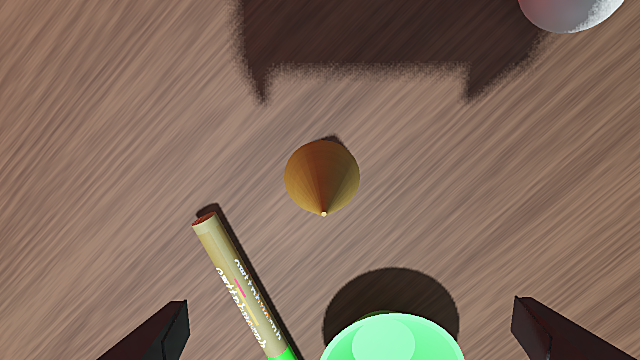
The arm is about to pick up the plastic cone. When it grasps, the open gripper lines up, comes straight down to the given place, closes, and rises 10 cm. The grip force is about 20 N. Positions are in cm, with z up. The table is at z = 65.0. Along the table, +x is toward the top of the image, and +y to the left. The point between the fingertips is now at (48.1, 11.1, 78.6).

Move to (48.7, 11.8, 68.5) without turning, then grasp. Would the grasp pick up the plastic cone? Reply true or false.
true

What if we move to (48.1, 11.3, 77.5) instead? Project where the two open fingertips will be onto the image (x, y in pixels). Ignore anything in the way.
(192, 297) and (492, 294)

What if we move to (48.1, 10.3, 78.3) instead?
(218, 312) and (535, 308)
